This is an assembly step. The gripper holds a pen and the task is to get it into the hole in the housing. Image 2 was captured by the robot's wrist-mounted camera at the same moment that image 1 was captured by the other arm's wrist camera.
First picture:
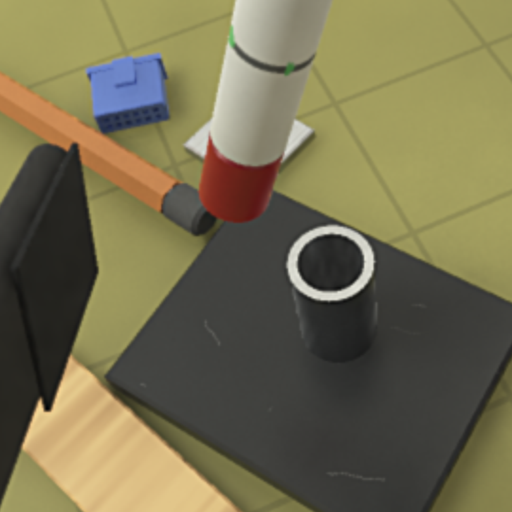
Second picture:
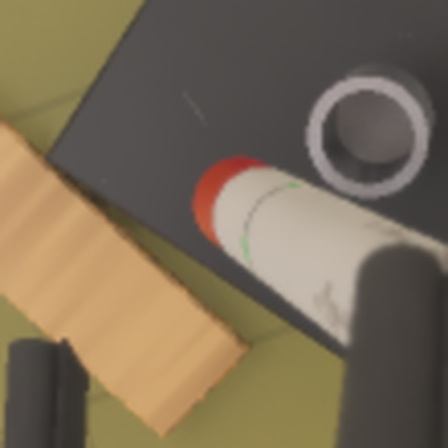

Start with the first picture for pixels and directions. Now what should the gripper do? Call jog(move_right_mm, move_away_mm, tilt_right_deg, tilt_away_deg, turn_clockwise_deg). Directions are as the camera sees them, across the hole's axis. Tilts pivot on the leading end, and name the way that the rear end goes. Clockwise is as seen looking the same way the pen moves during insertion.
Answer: jog(13.3, 2.6, -18, 1, 0)
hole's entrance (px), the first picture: (330, 262)
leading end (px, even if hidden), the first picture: (233, 197)
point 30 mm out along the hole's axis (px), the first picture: (317, 162)
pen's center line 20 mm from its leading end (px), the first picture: (256, 107)
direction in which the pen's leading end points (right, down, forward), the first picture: [-0.22, 0.56, 0.80]
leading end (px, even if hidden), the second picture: (238, 203)
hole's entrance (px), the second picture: (367, 137)
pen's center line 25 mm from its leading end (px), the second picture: (283, 230)
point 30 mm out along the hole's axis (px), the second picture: (351, 165)
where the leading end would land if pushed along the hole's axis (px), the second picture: (268, 171)
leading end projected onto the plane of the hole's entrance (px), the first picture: (259, 289)
